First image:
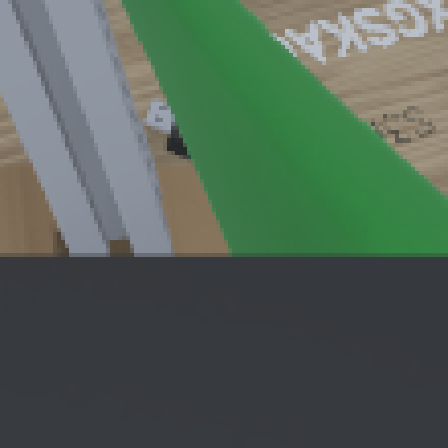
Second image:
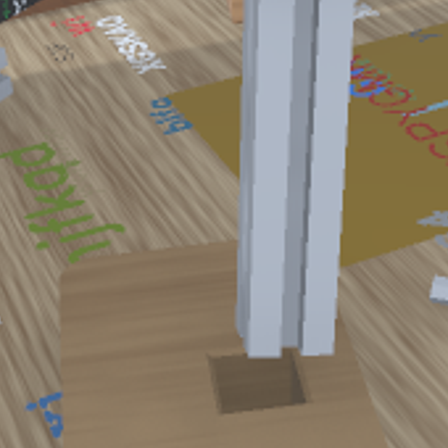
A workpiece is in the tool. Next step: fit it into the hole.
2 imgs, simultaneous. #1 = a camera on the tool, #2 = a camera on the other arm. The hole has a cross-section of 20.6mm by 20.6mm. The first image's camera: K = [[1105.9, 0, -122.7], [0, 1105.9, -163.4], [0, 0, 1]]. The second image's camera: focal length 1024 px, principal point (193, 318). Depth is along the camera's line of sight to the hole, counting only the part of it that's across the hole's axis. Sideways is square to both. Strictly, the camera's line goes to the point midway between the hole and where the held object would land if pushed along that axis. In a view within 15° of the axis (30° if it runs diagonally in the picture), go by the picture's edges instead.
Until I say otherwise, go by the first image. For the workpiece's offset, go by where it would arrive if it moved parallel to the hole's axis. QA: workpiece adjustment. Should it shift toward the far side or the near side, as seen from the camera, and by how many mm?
Near side, 6 mm
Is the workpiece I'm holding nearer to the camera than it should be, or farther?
It's farther than it should be.
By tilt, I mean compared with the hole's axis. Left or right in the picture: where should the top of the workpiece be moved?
Right
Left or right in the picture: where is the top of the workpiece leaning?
Left
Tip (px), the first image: (117, 220)
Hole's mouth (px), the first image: (109, 272)
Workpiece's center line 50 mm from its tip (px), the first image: (66, 79)
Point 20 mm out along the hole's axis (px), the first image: (123, 231)
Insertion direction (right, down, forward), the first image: [0.00, 0.70, 0.71]
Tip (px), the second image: (282, 339)
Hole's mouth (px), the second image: (257, 376)
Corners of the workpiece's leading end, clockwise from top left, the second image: (235, 326), (314, 323), (333, 354), (248, 357)
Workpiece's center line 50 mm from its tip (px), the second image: (291, 133)
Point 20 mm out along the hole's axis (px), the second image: (256, 314)
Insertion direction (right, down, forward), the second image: [0.06, 0.76, 0.65]
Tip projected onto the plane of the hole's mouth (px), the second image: (283, 375)
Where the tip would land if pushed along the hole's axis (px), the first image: (109, 244)
